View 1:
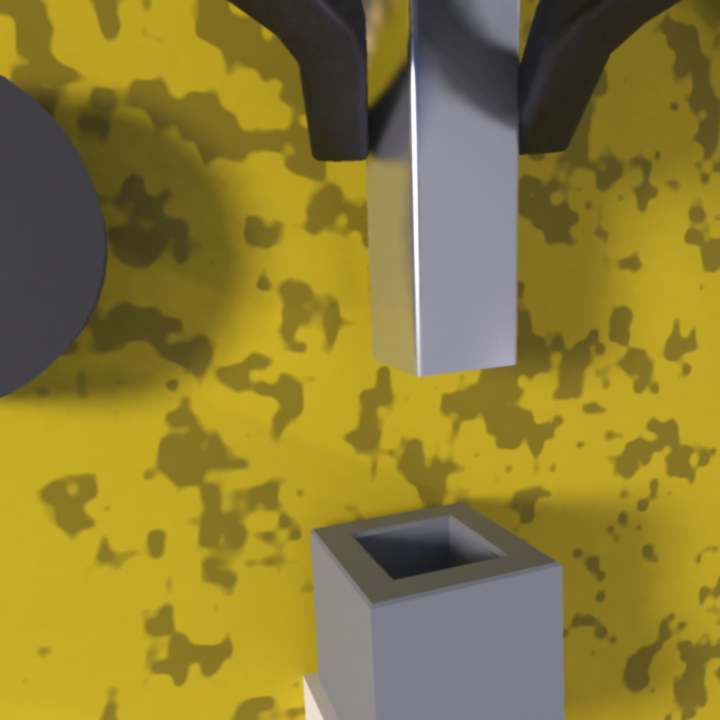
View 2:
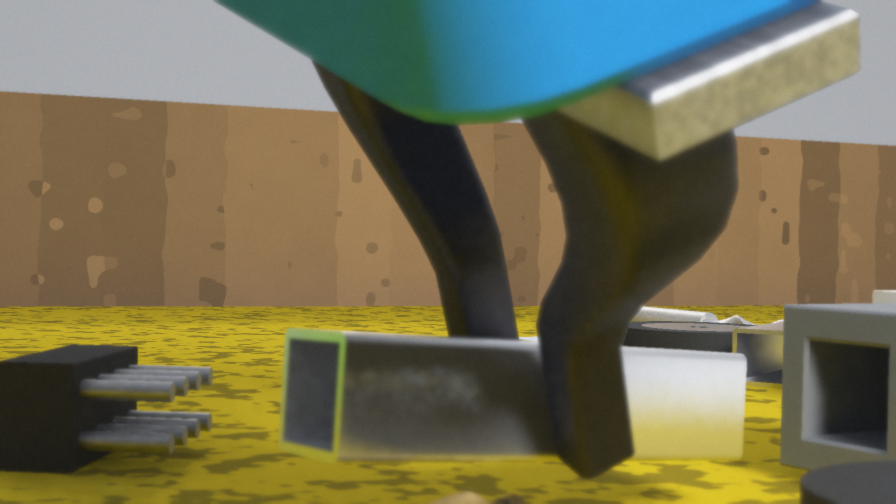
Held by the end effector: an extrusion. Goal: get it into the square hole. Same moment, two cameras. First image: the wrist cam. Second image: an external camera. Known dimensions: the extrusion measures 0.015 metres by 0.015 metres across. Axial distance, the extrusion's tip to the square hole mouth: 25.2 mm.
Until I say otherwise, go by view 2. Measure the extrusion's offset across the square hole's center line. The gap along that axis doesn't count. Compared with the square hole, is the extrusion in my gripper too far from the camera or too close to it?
It's too far from the camera.
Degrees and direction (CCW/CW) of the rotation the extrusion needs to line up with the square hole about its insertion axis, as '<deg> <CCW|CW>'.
2 CW
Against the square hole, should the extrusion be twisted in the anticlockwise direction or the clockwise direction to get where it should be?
clockwise
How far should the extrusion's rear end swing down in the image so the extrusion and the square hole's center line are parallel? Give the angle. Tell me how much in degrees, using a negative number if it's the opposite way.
4
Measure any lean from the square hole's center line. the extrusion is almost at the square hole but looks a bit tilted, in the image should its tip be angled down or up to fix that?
its tip should be angled up.
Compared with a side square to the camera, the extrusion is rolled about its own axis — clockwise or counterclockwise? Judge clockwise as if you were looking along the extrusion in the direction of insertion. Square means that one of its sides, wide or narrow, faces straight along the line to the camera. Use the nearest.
clockwise
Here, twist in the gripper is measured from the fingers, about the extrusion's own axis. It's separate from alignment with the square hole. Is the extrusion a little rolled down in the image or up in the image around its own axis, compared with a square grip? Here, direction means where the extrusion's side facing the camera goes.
up
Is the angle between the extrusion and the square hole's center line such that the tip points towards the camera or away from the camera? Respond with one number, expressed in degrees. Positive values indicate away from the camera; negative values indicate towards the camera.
1
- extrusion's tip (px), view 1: (441, 360)
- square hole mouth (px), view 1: (424, 543)
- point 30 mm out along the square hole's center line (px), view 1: (415, 327)
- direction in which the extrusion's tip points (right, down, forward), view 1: [0.04, 0.98, 0.19]
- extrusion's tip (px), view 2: (706, 403)
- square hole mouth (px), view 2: (844, 393)
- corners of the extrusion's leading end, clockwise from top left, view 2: (672, 349), (747, 354), (741, 461), (667, 449)
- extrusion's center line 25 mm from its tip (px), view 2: (573, 399)
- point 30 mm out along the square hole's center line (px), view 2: (701, 403)
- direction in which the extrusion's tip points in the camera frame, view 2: [0.83, 0.08, 0.56]
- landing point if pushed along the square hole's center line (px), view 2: (824, 395)
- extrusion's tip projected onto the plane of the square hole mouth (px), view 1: (448, 537)
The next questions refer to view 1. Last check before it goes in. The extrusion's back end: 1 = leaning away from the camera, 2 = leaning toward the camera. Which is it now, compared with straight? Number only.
2
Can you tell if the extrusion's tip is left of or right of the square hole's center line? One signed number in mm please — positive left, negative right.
-3
